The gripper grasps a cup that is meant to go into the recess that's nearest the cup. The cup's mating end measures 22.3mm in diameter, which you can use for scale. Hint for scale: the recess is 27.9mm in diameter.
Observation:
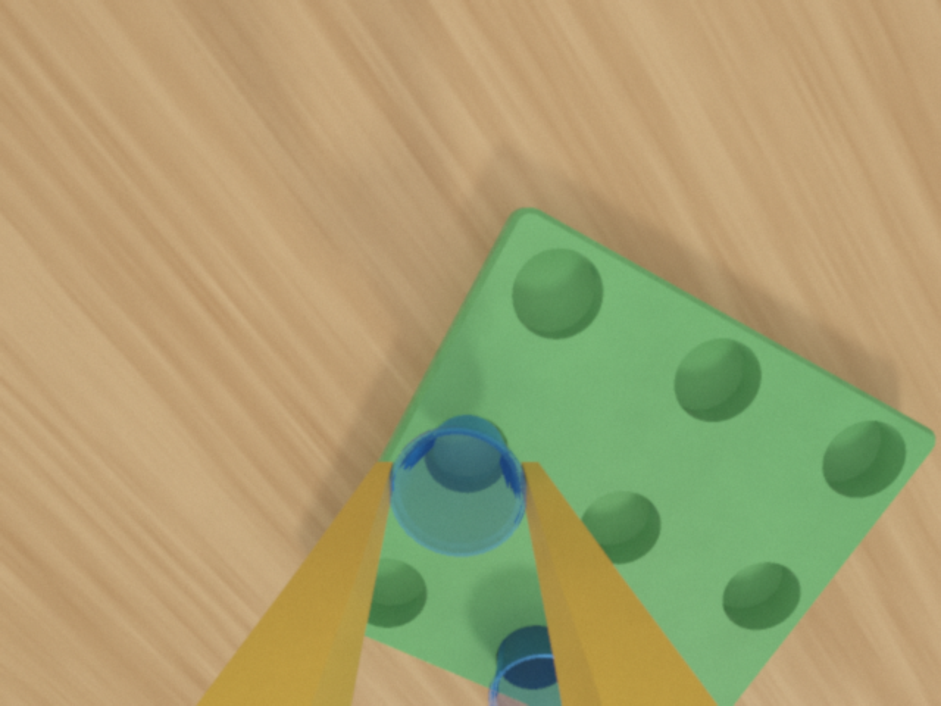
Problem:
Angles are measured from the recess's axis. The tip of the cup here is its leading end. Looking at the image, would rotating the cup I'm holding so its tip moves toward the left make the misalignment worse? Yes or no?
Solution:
No

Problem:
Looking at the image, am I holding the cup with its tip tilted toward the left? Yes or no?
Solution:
No

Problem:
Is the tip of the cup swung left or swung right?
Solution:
It's swung right.

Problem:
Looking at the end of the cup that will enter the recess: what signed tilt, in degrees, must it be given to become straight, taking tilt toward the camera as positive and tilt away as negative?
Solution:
2°

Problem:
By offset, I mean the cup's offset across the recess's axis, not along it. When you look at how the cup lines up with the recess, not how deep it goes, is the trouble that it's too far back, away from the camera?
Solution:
No

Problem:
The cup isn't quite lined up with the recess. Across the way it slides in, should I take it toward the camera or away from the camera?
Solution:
away
